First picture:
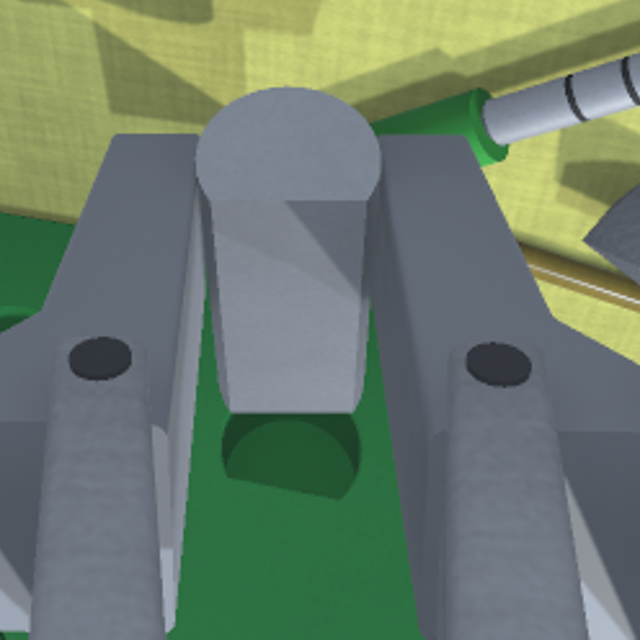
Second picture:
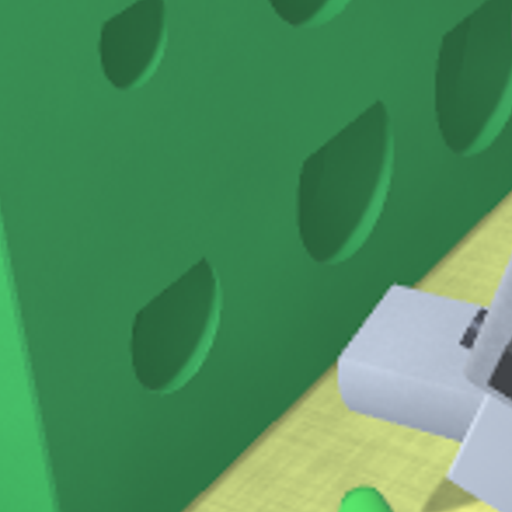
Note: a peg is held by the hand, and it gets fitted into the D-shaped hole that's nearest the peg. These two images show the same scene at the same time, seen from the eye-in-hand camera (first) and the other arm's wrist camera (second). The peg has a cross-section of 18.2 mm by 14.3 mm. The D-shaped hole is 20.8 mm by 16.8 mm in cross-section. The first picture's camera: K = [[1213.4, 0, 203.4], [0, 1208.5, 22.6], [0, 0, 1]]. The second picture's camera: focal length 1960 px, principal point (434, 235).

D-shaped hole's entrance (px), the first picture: (290, 444)
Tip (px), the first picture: (290, 373)
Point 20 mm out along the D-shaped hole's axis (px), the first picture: (293, 380)
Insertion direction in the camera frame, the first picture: [0.04, 0.69, 0.72]
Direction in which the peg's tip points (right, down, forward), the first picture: [0.06, 0.68, 0.73]
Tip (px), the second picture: (373, 347)
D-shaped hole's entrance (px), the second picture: (177, 323)
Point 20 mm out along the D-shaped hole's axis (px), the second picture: (291, 357)
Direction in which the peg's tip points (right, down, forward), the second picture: [-0.87, -0.20, 0.45]
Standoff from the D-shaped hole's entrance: 35 mm
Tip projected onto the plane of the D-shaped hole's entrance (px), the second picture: (169, 287)
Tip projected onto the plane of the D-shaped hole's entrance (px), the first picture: (287, 488)

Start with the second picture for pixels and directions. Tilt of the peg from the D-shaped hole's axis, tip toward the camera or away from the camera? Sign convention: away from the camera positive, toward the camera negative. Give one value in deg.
-0.2

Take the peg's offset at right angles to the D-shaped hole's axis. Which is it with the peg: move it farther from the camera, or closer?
Move it farther from the camera, 5 mm.

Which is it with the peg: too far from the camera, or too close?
Too close to the camera, 5 mm.

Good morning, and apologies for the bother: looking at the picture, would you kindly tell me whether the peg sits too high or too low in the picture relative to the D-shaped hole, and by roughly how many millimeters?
Too high, by 5 mm

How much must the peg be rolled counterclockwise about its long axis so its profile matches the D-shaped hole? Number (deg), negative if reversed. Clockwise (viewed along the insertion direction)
-10.4

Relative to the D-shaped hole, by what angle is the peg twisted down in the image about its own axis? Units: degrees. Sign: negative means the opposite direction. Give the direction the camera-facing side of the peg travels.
10.4

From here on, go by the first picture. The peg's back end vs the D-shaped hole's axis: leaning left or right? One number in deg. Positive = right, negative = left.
-1.2
